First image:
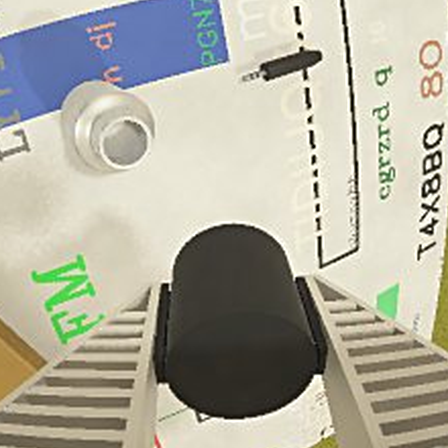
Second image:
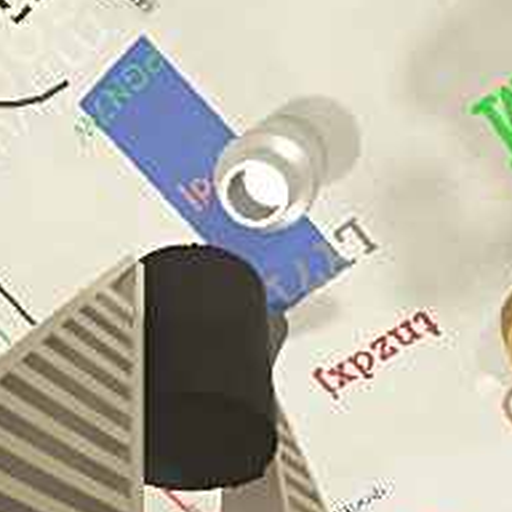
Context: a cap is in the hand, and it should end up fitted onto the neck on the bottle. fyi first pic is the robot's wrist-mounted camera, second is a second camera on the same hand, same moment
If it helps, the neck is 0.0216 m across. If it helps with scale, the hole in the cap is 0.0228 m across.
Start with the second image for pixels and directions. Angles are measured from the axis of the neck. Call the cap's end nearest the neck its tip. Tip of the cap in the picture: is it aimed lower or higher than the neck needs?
higher
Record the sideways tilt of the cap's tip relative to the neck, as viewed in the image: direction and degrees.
Left, 13°
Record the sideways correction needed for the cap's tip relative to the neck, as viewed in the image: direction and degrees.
Right, 13°
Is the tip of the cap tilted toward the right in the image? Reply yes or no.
no
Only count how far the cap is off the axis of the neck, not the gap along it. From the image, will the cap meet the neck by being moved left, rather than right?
Yes
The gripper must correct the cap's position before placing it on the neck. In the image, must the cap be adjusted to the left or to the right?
To the left
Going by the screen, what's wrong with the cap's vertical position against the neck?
It's high
